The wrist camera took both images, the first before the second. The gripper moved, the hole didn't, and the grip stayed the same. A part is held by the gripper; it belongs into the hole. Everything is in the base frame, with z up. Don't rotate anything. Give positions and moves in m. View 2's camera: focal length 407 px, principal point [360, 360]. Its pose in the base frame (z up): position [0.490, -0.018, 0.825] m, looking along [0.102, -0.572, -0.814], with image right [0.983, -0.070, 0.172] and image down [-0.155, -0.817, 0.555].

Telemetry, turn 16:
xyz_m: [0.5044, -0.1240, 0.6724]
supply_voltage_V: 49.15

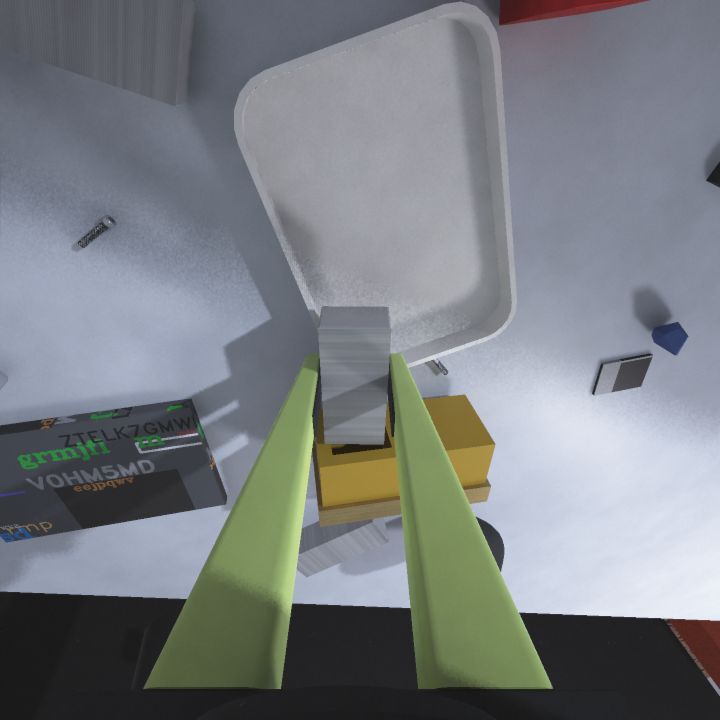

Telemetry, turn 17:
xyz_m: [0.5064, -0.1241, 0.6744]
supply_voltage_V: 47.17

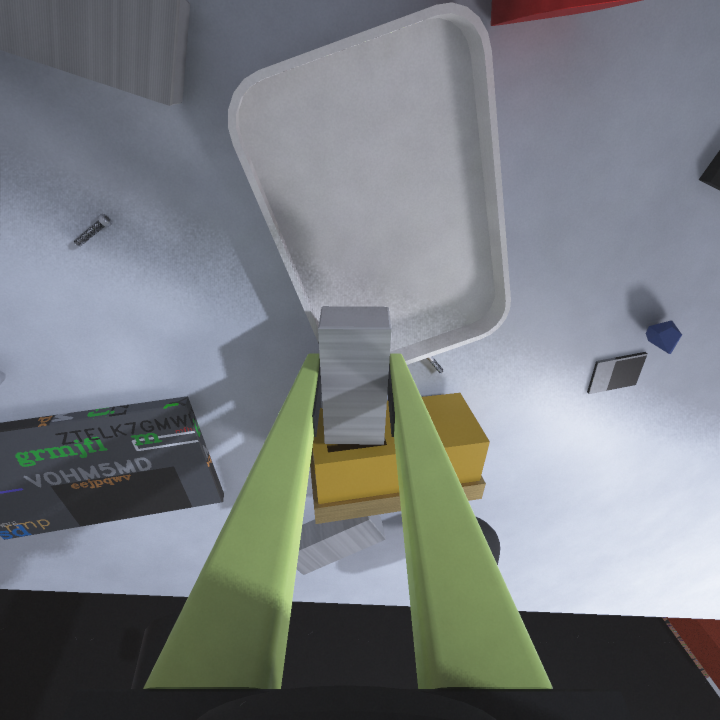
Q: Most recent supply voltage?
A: 47.17 V

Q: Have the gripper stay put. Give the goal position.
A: [0.5064, -0.1241, 0.6744]

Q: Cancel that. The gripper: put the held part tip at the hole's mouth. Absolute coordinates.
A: [0.5062, -0.1262, 0.6747]
